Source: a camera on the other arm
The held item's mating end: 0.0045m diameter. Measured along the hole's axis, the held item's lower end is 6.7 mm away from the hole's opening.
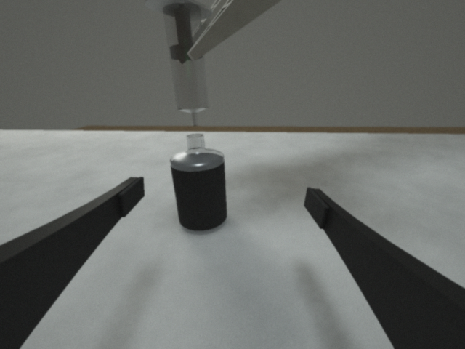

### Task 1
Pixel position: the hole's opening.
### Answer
x=195, y=135
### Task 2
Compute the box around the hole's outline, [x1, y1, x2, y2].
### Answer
[189, 134, 200, 137]
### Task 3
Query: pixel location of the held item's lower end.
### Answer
x=195, y=125
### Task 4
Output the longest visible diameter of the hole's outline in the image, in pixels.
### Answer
12
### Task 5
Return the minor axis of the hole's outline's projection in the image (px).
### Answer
3
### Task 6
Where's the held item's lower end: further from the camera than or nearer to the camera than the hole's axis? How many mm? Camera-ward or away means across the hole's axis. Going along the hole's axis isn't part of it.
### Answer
Hard to tell from this view: somewhere between 1.0 mm nearer and 12.0 mm further. A closer look or another angle would help.
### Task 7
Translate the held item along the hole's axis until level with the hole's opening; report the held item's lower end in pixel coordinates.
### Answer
x=196, y=134
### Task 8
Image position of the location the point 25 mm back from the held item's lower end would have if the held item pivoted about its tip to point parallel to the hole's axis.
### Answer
x=191, y=88
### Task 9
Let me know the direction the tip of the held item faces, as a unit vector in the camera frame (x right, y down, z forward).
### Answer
[0.06, 0.94, 0.35]
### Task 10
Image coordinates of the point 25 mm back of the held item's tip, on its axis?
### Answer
x=190, y=88
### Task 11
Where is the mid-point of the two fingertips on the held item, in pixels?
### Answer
x=184, y=59
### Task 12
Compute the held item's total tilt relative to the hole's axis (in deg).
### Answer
4
